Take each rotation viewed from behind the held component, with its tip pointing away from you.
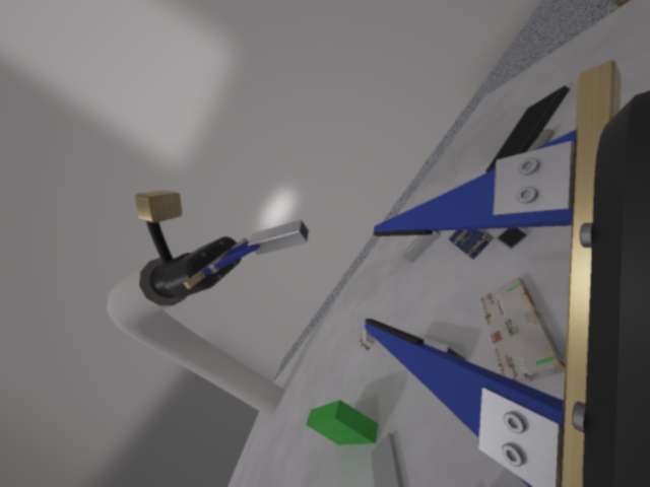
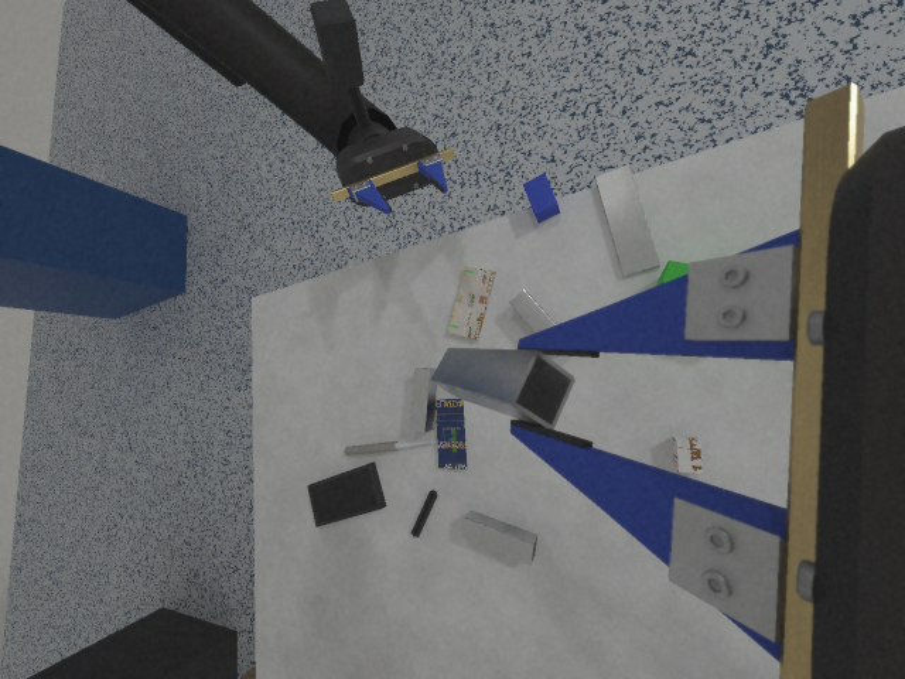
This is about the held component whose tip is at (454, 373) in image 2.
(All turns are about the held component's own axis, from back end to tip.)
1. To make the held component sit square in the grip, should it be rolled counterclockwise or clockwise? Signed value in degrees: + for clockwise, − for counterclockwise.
-25
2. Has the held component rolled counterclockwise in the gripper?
No
